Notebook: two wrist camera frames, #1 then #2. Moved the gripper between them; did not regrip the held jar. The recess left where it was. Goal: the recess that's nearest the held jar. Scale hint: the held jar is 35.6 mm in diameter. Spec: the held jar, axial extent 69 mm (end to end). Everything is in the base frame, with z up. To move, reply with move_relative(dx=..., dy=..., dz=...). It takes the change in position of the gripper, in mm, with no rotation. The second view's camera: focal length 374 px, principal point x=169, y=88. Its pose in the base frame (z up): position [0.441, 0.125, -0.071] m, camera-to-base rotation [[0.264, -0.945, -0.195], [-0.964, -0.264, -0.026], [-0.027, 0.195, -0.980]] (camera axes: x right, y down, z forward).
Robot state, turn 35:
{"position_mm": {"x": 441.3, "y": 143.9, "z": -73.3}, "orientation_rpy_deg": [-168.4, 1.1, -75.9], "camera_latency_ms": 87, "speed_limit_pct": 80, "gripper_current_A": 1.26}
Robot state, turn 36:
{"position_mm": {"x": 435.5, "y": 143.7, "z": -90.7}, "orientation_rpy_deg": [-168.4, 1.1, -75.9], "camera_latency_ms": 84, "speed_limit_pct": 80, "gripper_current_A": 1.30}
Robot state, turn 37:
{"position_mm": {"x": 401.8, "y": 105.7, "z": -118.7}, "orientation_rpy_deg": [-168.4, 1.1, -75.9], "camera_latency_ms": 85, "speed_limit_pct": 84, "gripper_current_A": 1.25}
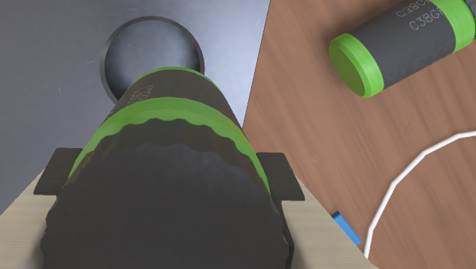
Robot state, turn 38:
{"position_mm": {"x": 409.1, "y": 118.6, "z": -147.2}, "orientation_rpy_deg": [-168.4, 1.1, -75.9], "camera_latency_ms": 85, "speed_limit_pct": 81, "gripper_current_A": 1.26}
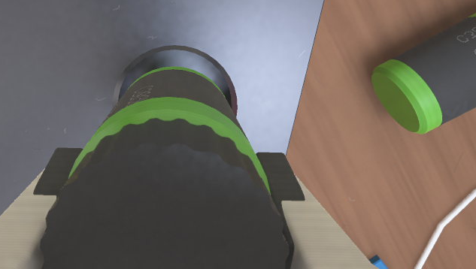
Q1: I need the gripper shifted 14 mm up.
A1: move_relative(dx=0.0, dy=0.0, dz=14.0)
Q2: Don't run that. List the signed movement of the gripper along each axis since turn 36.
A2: {"x": -26.4, "y": -25.1, "z": -56.5}
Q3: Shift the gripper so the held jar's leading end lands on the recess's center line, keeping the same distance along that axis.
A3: move_relative(dx=-1.2, dy=-0.3, dz=0.0)
